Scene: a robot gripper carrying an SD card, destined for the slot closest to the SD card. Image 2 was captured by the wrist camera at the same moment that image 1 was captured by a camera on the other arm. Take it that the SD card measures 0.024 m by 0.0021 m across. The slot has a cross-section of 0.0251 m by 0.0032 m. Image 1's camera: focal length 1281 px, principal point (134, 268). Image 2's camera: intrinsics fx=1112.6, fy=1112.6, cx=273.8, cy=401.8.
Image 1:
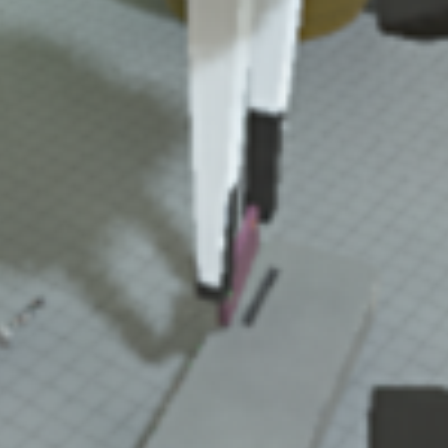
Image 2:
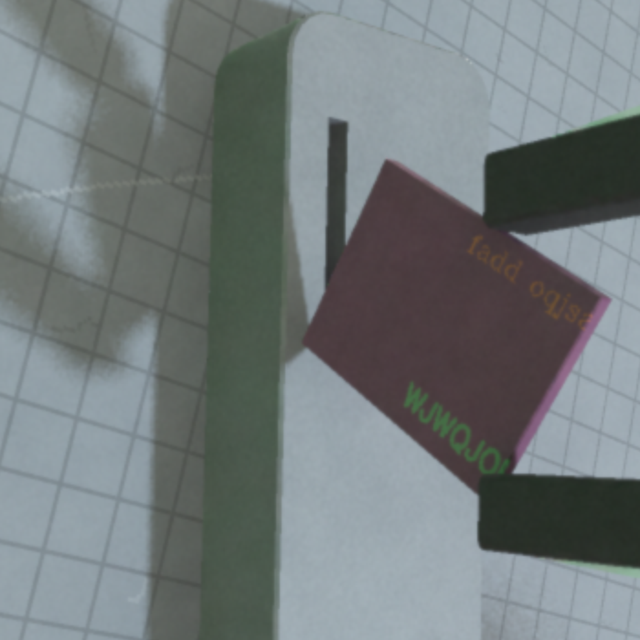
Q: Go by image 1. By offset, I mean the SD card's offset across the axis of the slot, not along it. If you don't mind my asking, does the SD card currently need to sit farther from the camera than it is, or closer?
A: farther
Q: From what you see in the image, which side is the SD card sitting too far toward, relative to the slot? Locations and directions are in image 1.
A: The left
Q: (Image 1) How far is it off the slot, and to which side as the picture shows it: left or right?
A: 5.3 mm to the left
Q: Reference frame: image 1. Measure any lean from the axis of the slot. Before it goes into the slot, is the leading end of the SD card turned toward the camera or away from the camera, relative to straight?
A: away
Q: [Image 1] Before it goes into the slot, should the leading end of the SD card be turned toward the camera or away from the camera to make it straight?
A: toward
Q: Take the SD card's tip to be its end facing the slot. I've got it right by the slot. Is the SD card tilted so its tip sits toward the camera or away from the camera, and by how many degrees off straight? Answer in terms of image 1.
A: Tip away from the camera, 35°
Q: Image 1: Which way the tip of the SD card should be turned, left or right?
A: It should be turned to the left.
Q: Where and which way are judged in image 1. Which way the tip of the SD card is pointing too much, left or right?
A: It points too much to the right.
